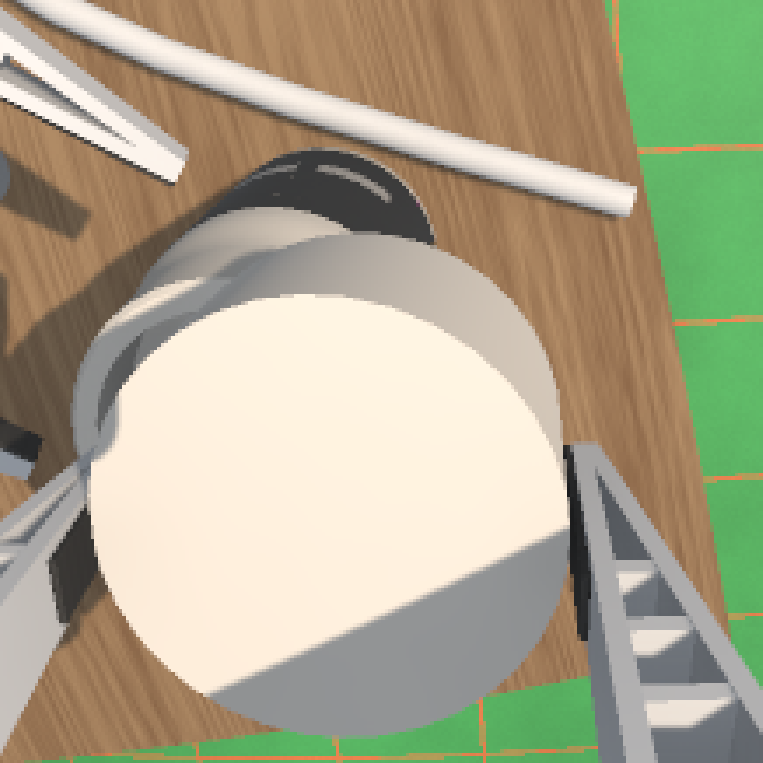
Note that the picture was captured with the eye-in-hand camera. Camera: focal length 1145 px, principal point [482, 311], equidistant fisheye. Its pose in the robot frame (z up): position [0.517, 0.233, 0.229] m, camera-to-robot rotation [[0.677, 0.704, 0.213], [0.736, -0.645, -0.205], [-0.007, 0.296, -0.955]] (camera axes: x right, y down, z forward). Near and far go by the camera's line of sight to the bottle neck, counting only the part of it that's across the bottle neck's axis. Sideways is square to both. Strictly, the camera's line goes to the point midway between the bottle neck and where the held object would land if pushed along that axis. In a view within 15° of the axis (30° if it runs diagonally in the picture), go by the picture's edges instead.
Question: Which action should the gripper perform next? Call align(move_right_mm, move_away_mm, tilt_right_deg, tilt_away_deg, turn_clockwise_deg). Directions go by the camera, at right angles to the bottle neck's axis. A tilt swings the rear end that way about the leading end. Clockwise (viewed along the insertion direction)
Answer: align(-15.3, 13.1, 3, 2, 0)

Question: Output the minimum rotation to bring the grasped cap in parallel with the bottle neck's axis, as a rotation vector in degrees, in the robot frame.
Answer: [1, 3, 0]

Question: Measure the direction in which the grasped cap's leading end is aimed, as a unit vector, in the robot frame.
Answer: [0.06, -0.02, -1.00]

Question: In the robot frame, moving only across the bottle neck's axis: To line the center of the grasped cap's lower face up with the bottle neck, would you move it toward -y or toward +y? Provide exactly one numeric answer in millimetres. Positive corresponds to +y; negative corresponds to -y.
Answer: -18.1
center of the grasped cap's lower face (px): [364, 425]
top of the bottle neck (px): [226, 440]
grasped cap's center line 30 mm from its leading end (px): [323, 530]
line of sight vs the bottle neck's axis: 27.0°
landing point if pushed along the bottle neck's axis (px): [370, 401]
